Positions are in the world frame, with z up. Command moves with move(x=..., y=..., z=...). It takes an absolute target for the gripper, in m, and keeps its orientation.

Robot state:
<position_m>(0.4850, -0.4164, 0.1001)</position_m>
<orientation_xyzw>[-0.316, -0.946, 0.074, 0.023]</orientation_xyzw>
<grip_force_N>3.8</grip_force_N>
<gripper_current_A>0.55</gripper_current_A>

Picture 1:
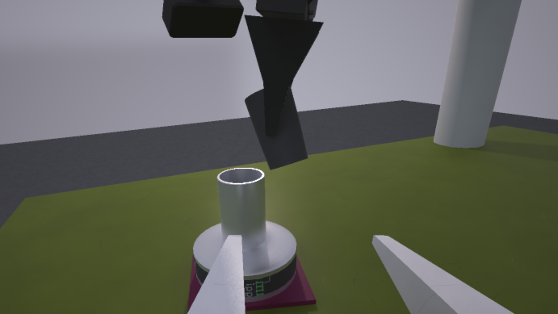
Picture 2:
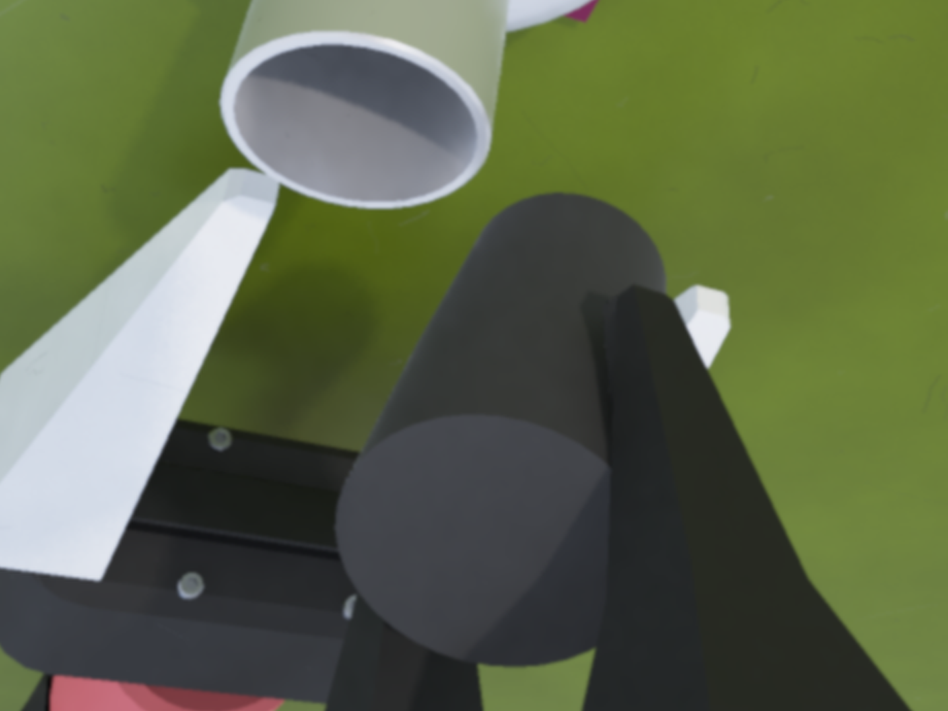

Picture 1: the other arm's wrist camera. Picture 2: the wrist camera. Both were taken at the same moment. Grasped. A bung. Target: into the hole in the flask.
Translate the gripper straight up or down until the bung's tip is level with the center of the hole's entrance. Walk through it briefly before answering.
Now at (0.4850, -0.4164, 0.1001)
Move by (0.0000, 0.0000, -0.0073)
x: 0.4850 + 0.0000 = 0.4850
y: -0.4164 + 0.0000 = -0.4164
z: 0.1001 - 0.0073 = 0.0928
Answer: move(x=0.4850, y=-0.4164, z=0.0928)
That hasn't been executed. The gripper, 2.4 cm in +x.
move(x=0.5090, y=-0.4164, z=0.1001)
